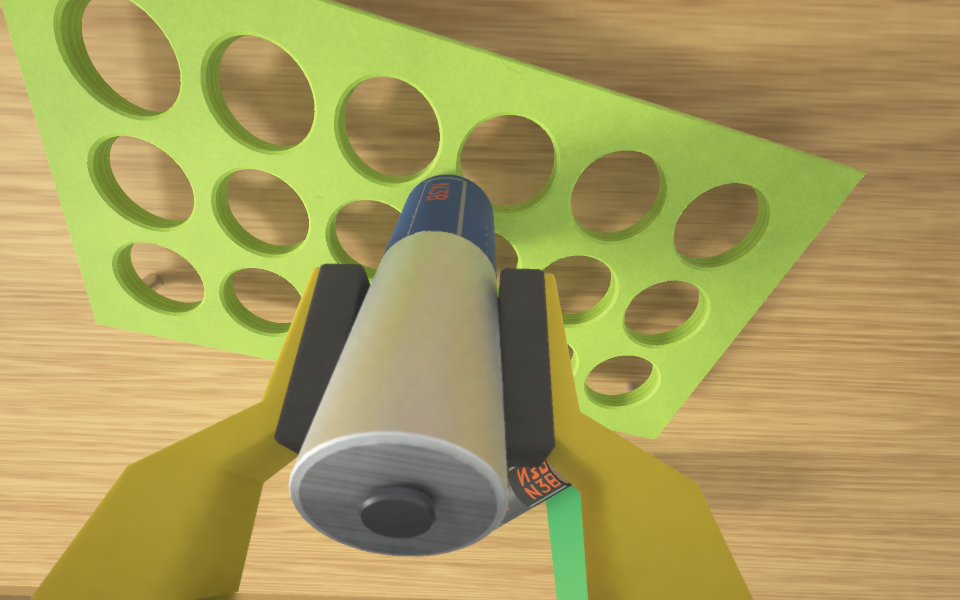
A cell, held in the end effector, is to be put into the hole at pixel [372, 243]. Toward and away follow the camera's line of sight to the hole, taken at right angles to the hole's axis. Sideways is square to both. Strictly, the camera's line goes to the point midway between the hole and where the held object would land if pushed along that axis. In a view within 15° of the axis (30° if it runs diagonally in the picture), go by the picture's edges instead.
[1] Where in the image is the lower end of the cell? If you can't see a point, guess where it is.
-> (448, 218)
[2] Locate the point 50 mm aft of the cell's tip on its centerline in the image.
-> (423, 364)
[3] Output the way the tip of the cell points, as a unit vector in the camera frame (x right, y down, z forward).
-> [0.01, -0.56, 0.83]
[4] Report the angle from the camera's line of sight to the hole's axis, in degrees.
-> 30 degrees
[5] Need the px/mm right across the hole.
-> 4.2
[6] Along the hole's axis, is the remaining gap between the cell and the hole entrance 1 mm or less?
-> Yes
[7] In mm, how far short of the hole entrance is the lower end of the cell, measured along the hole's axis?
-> 0 mm
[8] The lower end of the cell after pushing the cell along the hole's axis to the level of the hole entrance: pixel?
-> (449, 217)
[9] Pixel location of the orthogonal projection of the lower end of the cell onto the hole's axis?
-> (372, 243)
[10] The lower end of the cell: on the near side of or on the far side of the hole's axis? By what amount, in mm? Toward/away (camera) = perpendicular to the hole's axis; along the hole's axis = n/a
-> Near side, 14 mm
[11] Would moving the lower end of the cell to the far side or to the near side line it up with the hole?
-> Far side
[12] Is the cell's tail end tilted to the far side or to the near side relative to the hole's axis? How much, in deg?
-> 0 degrees
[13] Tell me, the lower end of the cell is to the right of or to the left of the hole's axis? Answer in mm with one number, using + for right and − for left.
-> 15
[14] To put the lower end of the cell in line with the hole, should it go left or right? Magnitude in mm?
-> Left, 15 mm
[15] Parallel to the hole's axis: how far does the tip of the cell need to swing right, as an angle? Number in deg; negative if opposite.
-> 1
